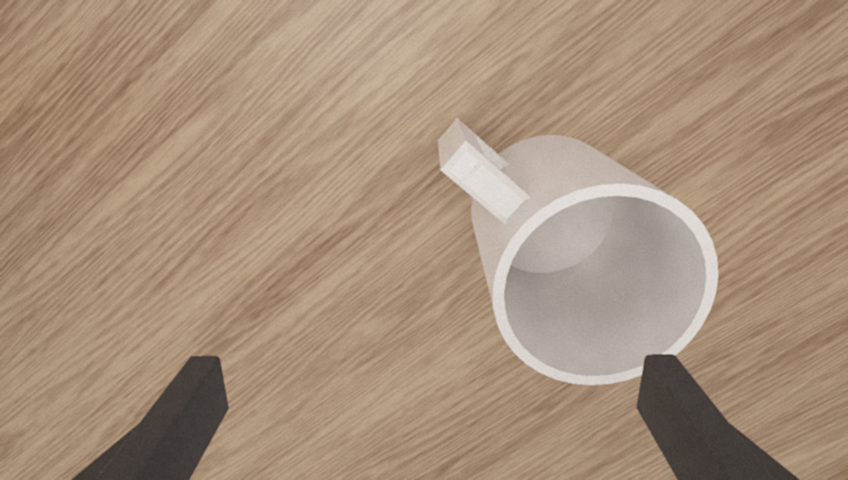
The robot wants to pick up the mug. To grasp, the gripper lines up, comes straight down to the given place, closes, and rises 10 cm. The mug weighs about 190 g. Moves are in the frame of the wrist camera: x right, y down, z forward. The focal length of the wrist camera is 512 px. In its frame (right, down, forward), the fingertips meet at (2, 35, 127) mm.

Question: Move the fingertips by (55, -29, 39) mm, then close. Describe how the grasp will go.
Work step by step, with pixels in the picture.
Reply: Open fingertips: (439, 261) and (758, 259)
Their height above the table: 80 mm
Way in: clear.
The fingers overlap it by 8 mm from their tips.
Width at the pads: 69 mm
Once gripped, the pads press on it about 5° from head-on.
Weight: about 190 g
Center of mass: (553, 227), 5 mm horizontally from the middle of where it's gripped
The pads can hold that.
Answer: It's held firmly, and lifts cleanly.

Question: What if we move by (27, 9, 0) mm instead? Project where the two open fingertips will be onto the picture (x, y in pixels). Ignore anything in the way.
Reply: (333, 420) and (748, 419)
